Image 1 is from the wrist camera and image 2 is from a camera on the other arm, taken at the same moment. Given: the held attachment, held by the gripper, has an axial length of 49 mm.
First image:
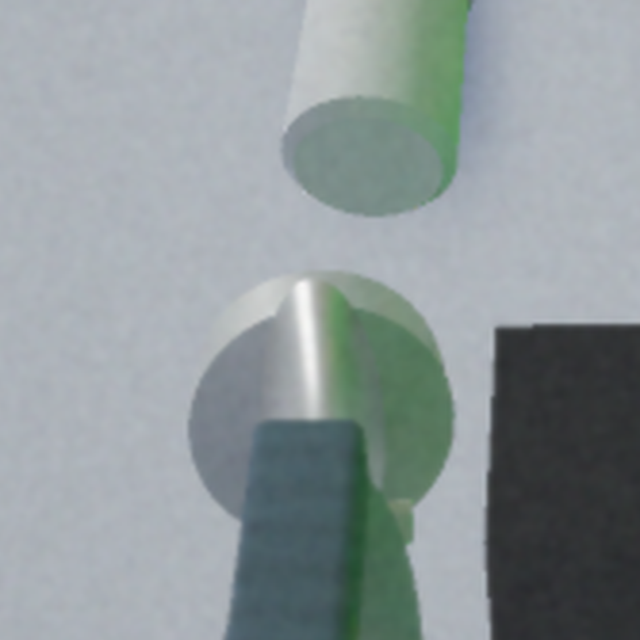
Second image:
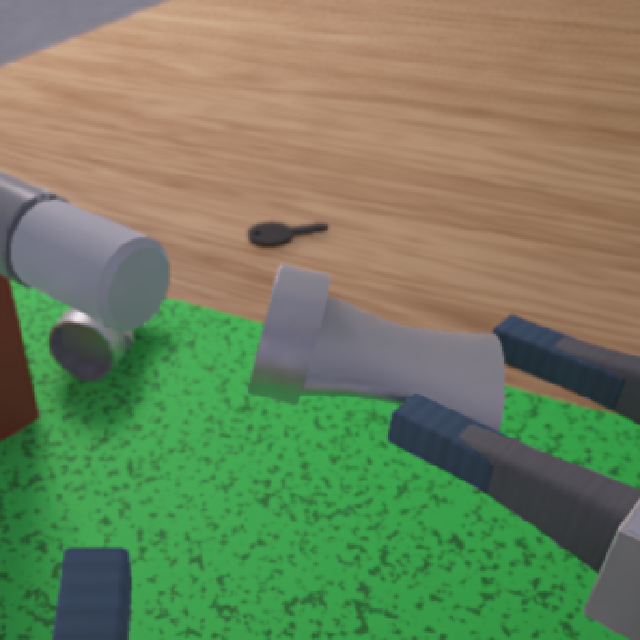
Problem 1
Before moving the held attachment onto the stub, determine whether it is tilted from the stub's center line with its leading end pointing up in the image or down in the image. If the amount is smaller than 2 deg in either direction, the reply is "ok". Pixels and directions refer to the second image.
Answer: down
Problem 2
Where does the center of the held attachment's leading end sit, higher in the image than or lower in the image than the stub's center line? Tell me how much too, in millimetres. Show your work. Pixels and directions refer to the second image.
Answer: Leading end at [264, 328], stub at [140, 287]
Gap along the axis ≈ 35.8 mm
Pushed straight on, it lands at [148, 275]
Its miss has a component of 14.3 px up in the image
Scale that way ≈ 4.24 px/mm
Offset = 14.3 / 4.24 = 3.4 mm
So: 3.4 mm higher
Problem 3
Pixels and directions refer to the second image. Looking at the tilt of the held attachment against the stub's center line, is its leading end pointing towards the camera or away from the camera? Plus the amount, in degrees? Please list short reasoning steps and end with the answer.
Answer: If it were straight, the held attachment would be seen about 57° from end-on
It's seen about 89° from end-on
Its rear end leans 89 - 57 = 32° away from the camera, so its leading end points towards the camera
So: 32 deg towards
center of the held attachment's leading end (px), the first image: [320, 384]
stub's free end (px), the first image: [368, 169]
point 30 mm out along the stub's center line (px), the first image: [345, 356]
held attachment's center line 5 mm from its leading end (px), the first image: [321, 403]
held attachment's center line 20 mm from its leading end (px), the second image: [356, 351]
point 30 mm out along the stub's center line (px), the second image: [234, 332]
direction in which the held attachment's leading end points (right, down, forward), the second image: [-0.97, -0.25, 0.07]
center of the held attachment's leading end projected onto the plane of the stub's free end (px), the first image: [350, 154]
